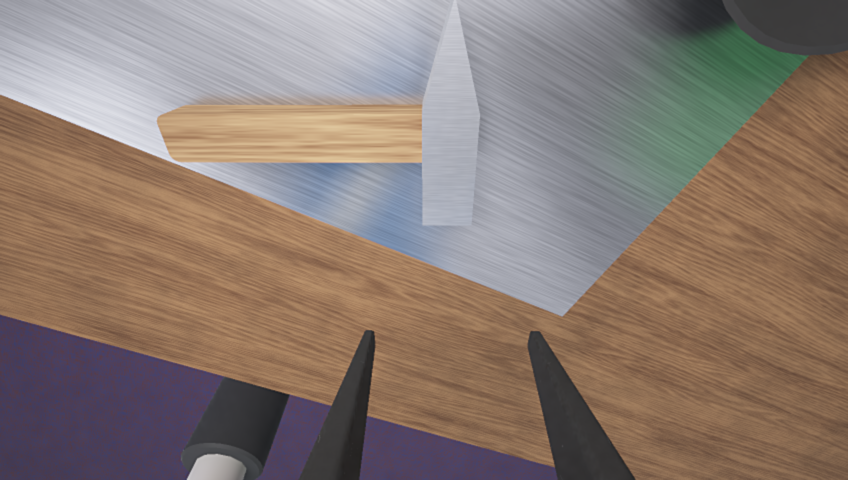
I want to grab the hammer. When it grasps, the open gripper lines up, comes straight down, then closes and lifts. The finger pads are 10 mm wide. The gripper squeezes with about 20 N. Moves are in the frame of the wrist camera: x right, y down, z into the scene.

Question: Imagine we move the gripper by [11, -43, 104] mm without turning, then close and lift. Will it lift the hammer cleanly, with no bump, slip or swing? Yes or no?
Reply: No

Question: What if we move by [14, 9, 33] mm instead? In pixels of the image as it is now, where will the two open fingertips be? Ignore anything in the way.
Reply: [411, 338] and [537, 339]

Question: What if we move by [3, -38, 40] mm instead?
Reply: [390, 244] and [511, 245]

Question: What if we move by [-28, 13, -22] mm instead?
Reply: [286, 390] and [465, 391]

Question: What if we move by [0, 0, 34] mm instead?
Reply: [383, 319] and [508, 319]

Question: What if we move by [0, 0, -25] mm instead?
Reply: [364, 357] and [549, 358]

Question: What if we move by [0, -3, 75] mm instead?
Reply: [391, 300] and [493, 300]

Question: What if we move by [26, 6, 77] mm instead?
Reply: [432, 313] and [534, 313]

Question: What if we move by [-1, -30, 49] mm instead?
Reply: [384, 259] and [500, 259]
